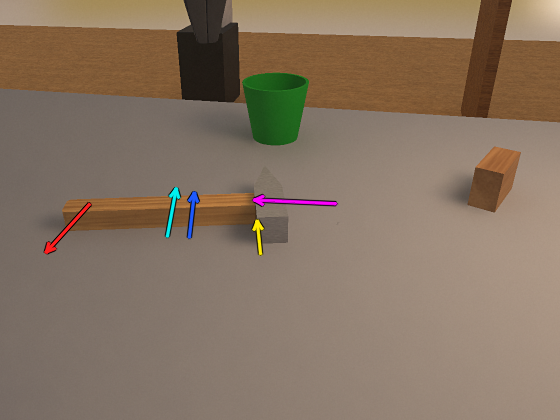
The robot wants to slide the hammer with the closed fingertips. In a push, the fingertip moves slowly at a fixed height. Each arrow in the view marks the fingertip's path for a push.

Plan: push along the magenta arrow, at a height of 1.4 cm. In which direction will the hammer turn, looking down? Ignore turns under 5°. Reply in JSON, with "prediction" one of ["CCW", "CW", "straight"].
{"prediction": "CCW"}
